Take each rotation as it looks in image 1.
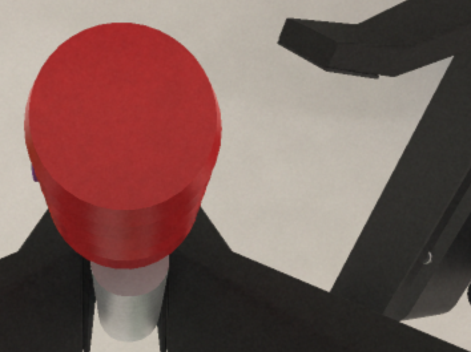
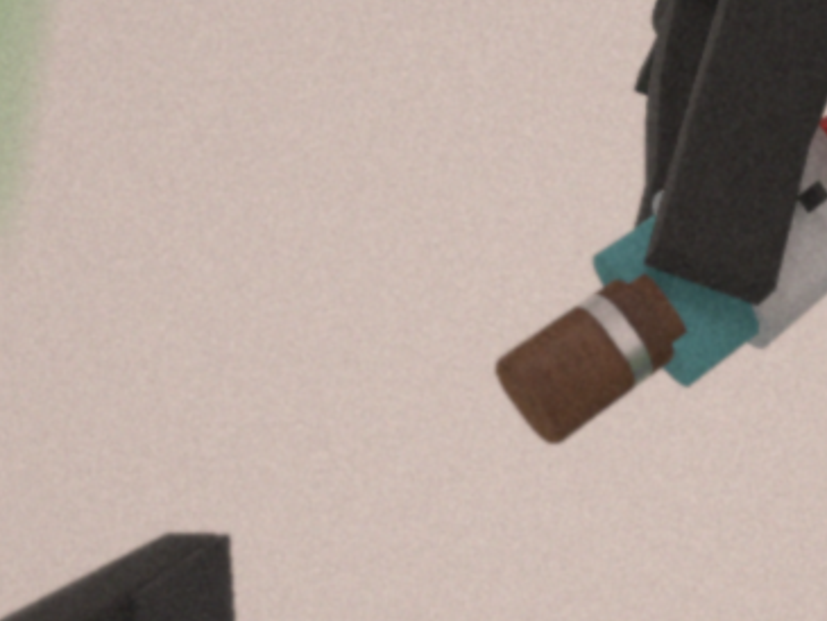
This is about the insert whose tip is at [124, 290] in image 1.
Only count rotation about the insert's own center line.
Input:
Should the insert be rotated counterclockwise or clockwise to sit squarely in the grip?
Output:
Clockwise
